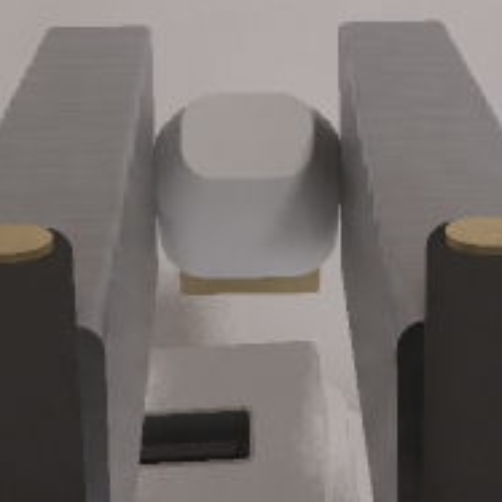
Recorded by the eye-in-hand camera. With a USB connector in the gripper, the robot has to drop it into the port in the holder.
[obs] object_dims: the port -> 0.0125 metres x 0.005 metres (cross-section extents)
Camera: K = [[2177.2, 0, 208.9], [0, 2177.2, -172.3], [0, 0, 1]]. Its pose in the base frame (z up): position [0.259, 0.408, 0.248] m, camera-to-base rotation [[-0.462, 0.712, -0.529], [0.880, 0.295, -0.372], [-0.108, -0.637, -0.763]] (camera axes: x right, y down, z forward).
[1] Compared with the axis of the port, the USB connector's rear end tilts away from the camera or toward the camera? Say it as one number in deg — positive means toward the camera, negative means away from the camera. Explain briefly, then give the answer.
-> Tip at (249, 269)
20 mm back along its center line: (247, 183)
If it were straight, that would be at (225, 148)
The difference has a component of 37.5 px toward the camera
At about 10.92 px/mm, that's 37.5 / 10.92 = 3.4 mm
Its rear end leans asin(3.4 / 20) = 10° that way, so its tip points away from the camera
Answer: +10
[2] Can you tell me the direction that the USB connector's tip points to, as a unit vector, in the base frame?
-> [-0.10, -0.15, -0.98]
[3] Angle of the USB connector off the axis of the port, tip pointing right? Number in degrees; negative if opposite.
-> -3
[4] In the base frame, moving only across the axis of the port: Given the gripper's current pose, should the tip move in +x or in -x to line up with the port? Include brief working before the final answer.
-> Move right ≈ -9.2 mm, along [-0.64, 0.77, 0.00]
Move away from the camera ≈ 0.4 mm, along [-0.77, -0.64, 0.00]
x: -9.2 × -0.64 + 0.4 × -0.77 = 5.6 mm
Answer: +x
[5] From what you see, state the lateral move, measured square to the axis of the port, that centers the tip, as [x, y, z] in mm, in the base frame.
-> [5.5, -7.4, 0.0]
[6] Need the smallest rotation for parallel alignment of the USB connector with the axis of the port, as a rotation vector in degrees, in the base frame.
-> [9, -6, 0]
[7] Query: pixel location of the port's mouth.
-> (185, 437)
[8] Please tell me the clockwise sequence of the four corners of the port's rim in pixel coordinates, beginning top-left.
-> (122, 416), (249, 409), (250, 459), (121, 465)
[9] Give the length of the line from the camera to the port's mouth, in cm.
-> 21.9 cm
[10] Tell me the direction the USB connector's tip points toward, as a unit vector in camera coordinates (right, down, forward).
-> [0.02, 0.51, 0.86]
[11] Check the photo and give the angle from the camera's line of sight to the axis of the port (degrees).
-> 25 deg
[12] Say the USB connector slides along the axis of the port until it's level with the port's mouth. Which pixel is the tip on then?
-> (278, 418)
